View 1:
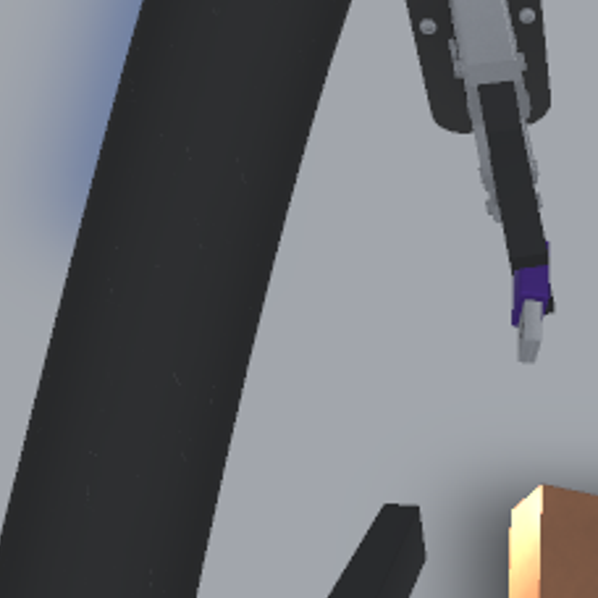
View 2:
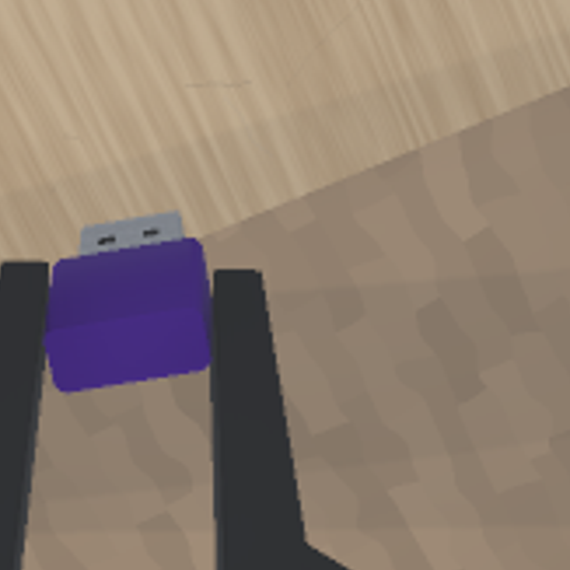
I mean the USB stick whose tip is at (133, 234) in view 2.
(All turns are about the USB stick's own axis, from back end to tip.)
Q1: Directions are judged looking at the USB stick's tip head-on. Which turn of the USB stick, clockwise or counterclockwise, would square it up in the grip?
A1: Counterclockwise

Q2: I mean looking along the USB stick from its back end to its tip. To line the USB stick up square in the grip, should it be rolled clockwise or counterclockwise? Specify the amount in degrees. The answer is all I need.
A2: 13.2° clockwise

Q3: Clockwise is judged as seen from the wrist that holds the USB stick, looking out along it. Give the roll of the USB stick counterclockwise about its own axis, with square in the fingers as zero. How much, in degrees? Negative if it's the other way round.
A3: 13.2

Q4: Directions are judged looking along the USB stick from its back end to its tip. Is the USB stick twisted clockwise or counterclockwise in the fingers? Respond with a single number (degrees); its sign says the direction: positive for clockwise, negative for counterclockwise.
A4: -13.2
